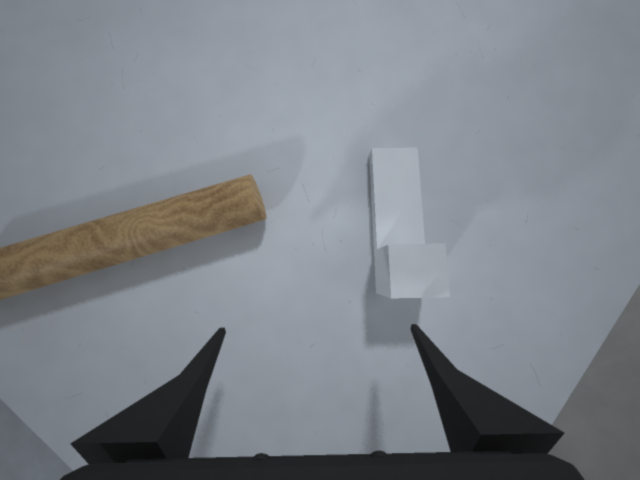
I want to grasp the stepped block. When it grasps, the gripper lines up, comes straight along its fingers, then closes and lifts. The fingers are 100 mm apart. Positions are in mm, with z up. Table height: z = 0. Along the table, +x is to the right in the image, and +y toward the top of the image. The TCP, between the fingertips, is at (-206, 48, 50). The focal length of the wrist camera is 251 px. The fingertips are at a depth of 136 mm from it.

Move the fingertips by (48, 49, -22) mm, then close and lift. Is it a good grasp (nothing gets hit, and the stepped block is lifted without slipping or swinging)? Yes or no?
Yes

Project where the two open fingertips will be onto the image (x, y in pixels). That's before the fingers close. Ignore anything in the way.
(315, 243) and (467, 241)

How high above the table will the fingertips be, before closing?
27 mm

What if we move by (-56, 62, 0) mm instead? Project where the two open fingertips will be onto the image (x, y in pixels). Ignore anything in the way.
(131, 216) and (307, 214)

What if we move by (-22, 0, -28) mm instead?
(207, 320) and (362, 317)
